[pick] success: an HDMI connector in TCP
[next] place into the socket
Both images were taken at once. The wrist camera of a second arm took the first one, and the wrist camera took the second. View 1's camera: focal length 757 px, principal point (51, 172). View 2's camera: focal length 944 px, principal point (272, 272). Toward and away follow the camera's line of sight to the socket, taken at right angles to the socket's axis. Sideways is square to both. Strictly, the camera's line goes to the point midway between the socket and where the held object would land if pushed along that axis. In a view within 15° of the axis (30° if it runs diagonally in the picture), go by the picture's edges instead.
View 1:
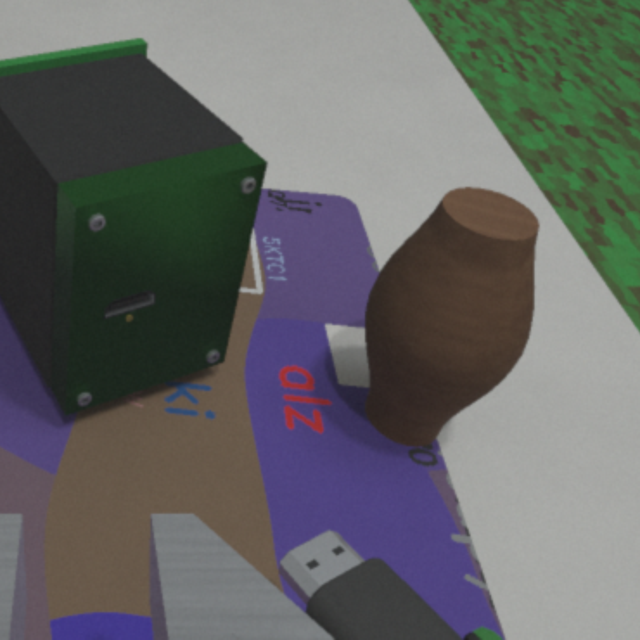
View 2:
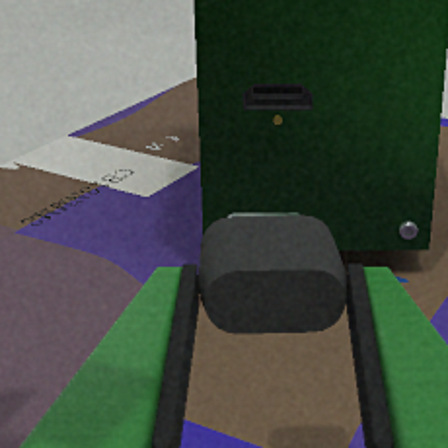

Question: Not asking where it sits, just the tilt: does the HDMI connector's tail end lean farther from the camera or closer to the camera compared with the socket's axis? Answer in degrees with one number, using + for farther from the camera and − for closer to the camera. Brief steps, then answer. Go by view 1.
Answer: Tip at (307, 547)
10 mm back along its center line: (347, 591)
If it were straight, that would be at (343, 598)
The difference has a component of 2.2 px closer to the camera
At about 1.77 px/mm, that's 2.2 / 1.77 = 1.2 mm
Its tail end leans asin(1.2 / 10) = 7° that way, so its tip points farther from the camera
Answer: -7

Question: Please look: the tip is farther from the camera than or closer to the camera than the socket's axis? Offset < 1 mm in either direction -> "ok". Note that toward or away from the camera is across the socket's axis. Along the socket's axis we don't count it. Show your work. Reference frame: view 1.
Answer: View 1: tip at (307, 547), socket at (130, 303)
View 2: tip at (264, 227), socket at (277, 97)
Let g be the gap along the axis, d the offset away from view 1's camera, and s the offset to the right in view 1
s ≈ 0.2 mm
In view 1 it looks 55.9 mm out along the axis: 0.79 g + 0.62 d = 55.9
In view 2 it looks 19.1 mm out along the axis: 0.31 g + 0.83 d - 0.45 s = 19.1
Solving: g = 74.4 mm, d = -4.7 mm
Answer: Closer

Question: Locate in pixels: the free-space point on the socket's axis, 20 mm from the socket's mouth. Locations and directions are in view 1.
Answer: (168, 355)

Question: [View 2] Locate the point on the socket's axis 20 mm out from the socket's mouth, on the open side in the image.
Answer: (278, 128)

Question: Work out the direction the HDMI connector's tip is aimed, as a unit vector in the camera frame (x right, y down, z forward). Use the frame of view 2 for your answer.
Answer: [-0.05, -0.33, 0.94]

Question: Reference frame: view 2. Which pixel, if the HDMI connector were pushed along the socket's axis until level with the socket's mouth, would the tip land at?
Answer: (267, 76)

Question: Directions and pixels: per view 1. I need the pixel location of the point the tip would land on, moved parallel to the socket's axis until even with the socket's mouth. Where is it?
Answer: (124, 292)
